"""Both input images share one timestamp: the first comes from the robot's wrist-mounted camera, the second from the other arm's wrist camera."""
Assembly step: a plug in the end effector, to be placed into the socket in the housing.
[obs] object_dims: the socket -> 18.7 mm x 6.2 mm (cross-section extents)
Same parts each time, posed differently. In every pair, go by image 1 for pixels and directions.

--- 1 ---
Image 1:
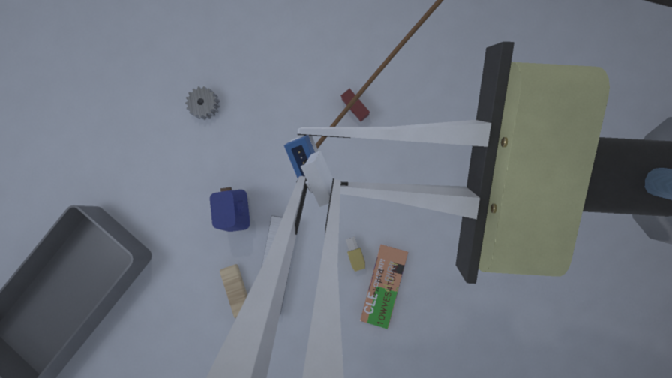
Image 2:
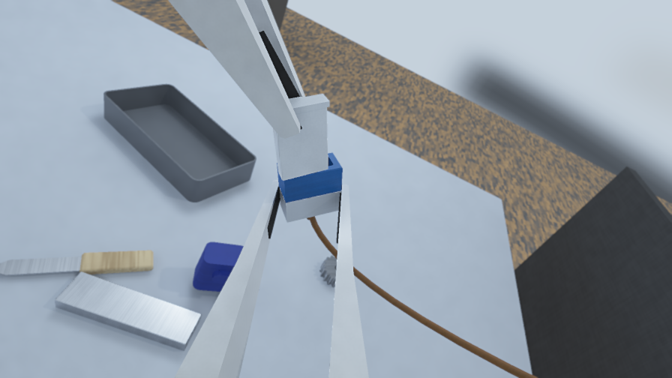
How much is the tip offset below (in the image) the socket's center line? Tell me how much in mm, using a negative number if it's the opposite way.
+1.6
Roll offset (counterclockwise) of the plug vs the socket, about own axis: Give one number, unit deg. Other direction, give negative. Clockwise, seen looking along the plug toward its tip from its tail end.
+2
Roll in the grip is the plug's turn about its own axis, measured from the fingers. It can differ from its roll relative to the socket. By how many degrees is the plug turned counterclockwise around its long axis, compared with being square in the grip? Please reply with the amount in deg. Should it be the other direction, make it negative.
+28

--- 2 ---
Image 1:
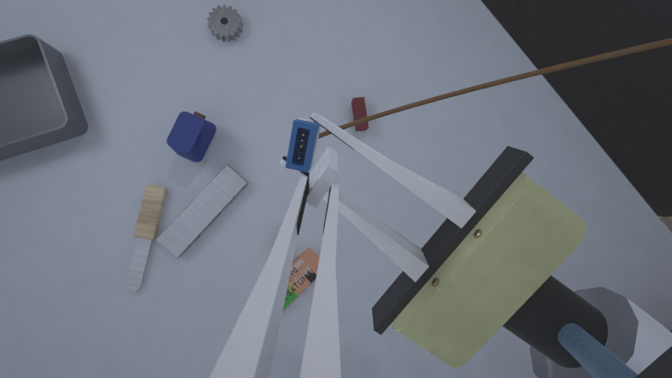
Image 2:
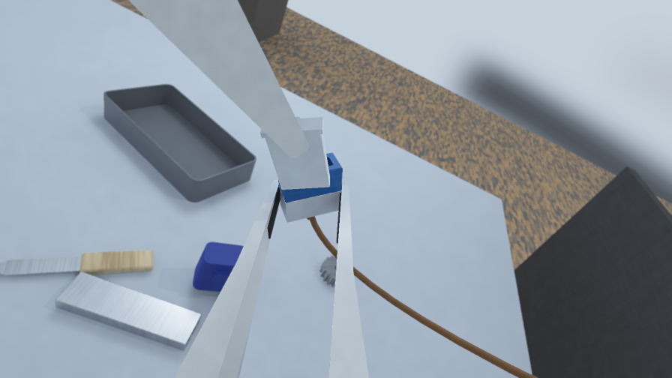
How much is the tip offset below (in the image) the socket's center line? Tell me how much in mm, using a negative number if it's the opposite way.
+7.9
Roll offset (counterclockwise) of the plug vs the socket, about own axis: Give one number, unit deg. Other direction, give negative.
-21
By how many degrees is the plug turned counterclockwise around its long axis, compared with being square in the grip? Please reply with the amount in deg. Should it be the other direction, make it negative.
-28

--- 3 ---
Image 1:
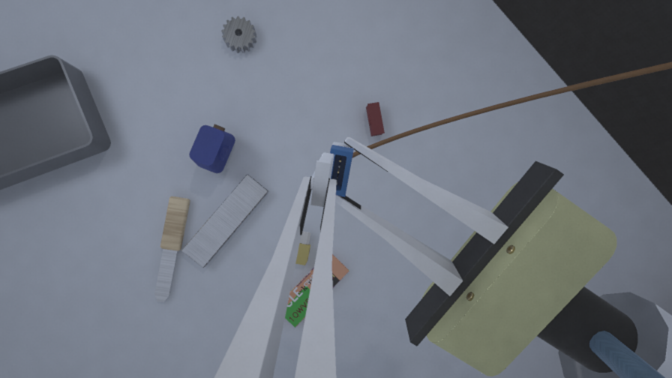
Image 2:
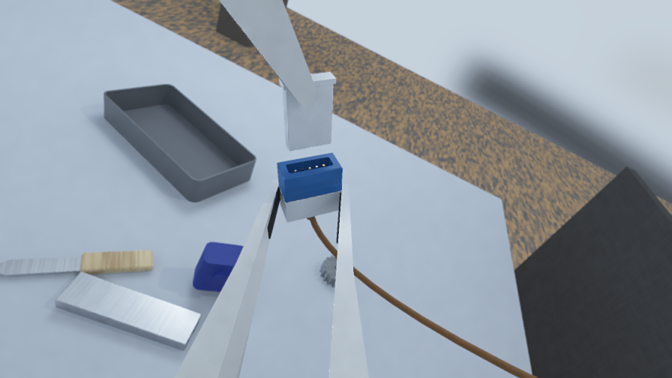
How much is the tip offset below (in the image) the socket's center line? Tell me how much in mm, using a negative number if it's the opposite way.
-2.4
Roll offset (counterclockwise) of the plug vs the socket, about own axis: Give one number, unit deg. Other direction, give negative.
+1
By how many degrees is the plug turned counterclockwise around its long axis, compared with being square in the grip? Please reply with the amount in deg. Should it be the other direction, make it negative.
-4

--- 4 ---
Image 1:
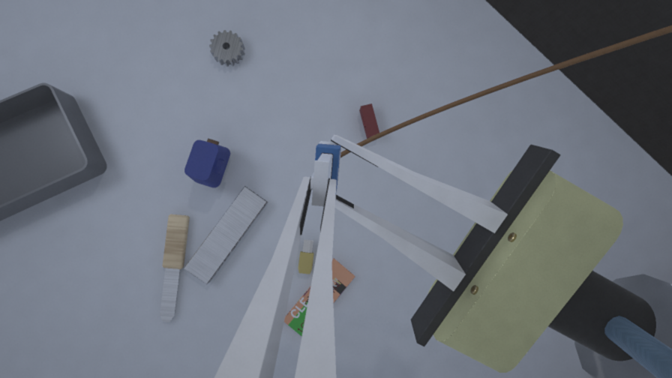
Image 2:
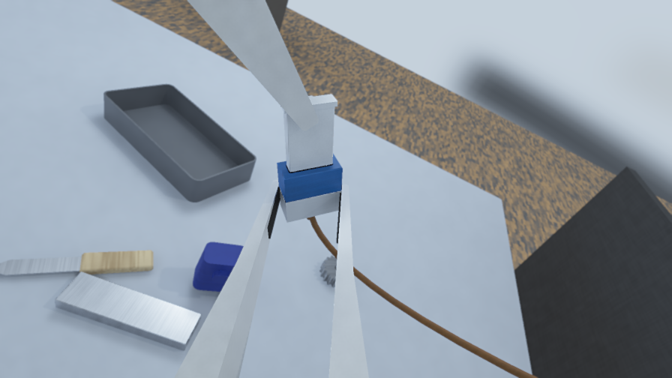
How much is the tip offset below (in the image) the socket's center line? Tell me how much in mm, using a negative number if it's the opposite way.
0.0
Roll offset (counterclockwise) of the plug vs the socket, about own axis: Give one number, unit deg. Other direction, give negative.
0
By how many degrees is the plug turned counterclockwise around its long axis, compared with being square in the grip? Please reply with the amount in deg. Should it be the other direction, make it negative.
0

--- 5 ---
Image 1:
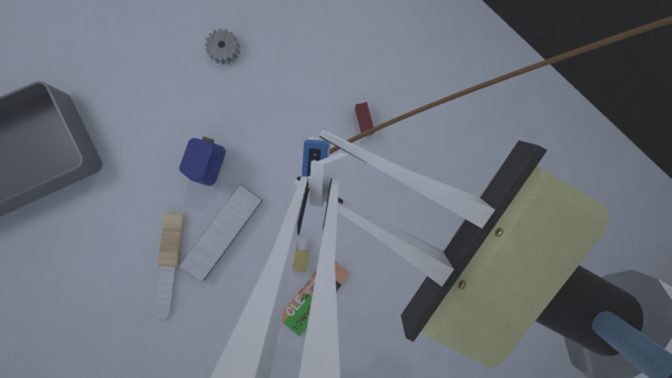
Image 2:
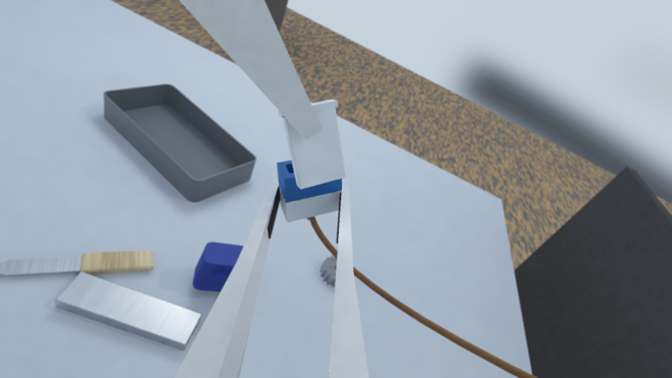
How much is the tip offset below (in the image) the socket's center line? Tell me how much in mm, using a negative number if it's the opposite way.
+1.5
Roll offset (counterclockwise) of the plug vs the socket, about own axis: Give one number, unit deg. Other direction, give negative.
0
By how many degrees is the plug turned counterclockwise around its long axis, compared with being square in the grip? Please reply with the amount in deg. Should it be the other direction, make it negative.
+1

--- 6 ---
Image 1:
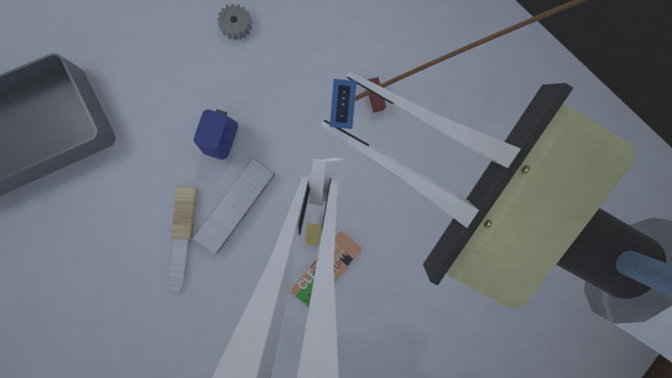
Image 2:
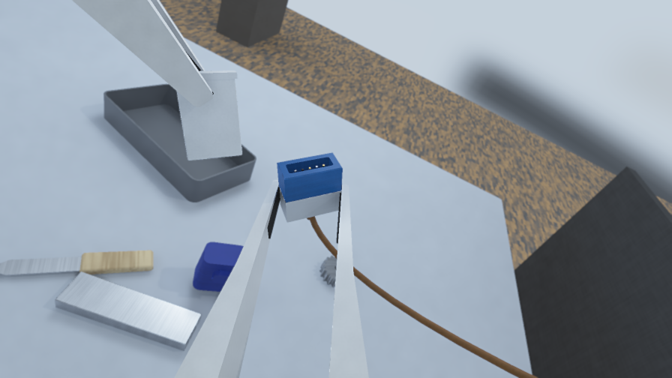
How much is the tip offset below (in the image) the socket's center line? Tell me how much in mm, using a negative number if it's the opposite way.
+34.9
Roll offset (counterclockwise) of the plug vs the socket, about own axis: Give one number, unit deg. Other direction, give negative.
0
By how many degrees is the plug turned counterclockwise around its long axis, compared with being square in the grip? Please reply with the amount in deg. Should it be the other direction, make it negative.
-1
